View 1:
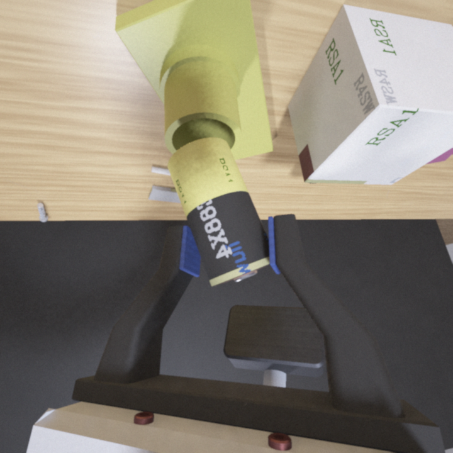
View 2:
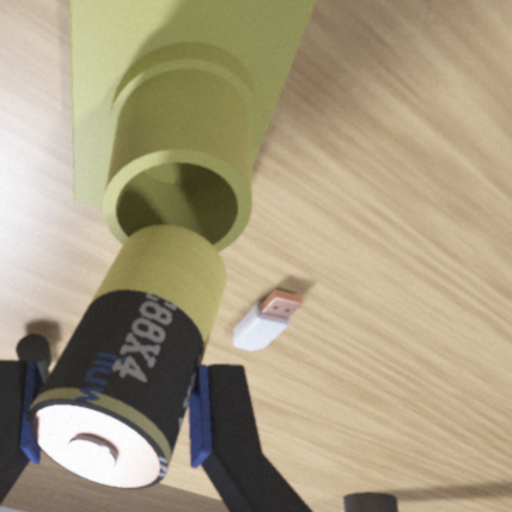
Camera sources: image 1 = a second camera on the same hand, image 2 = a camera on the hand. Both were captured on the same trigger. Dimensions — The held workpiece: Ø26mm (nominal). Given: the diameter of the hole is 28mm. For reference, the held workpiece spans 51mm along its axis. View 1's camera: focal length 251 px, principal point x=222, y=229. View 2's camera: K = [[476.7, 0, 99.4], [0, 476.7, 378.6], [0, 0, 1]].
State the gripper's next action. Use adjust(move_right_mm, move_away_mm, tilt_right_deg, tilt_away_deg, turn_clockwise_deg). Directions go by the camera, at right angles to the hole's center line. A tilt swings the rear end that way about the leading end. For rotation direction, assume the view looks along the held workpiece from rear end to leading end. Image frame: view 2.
adjust(0.0, -6.6, 12, 13, 0)
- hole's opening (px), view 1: x=203, y=141
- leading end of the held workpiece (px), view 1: x=198, y=157
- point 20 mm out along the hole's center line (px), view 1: x=206, y=181
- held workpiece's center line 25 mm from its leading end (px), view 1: x=220, y=213
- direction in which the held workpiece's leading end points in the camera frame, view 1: [-0.36, -0.91, 0.18]
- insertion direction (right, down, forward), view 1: [-0.08, -0.94, 0.32]
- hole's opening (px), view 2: x=175, y=213
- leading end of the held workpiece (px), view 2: x=170, y=273
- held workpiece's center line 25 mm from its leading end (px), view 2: x=138, y=348
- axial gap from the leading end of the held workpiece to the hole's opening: 12.2 mm
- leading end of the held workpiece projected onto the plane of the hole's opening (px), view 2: x=173, y=234
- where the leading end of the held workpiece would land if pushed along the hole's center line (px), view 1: x=196, y=132
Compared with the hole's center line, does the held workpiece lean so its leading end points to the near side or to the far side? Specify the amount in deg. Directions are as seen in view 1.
near side, 6°
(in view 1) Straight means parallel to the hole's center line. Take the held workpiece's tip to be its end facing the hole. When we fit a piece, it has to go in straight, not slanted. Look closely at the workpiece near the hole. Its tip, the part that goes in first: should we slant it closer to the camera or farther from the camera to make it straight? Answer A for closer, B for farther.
B
